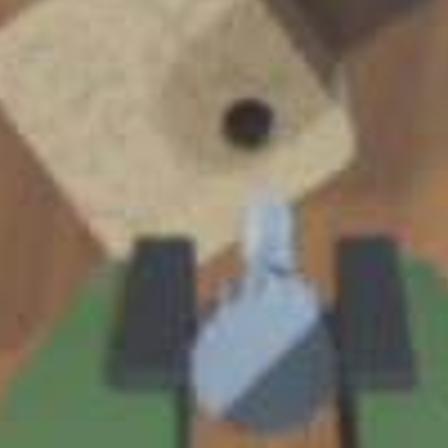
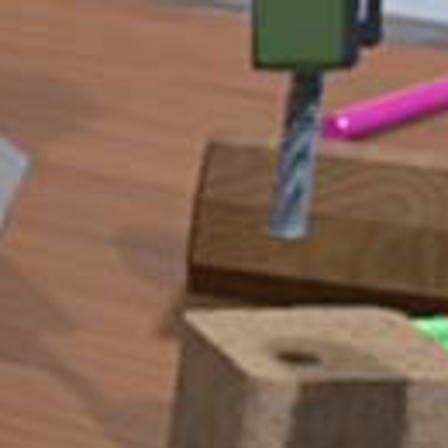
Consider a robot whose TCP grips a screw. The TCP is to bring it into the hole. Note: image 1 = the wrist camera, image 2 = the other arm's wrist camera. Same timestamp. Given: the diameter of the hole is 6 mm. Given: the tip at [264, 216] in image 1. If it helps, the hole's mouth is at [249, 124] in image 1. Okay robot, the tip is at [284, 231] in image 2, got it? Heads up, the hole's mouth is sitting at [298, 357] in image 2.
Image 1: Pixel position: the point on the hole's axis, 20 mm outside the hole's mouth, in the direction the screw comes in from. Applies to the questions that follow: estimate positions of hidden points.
[247, 183]

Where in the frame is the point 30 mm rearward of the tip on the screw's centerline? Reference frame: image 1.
[264, 339]

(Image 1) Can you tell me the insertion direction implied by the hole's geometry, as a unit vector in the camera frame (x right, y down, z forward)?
[0.00, -0.10, 1.00]

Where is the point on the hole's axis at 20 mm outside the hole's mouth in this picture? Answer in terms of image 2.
[318, 220]

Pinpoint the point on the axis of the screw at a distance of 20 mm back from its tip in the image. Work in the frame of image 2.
[305, 89]

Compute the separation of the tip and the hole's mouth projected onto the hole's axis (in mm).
18 mm

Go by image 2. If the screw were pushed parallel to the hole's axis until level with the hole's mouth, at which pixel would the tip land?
[266, 355]

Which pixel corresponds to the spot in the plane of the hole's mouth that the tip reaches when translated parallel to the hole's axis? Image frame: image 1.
[264, 160]

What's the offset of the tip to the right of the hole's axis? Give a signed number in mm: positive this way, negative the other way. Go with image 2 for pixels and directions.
-4
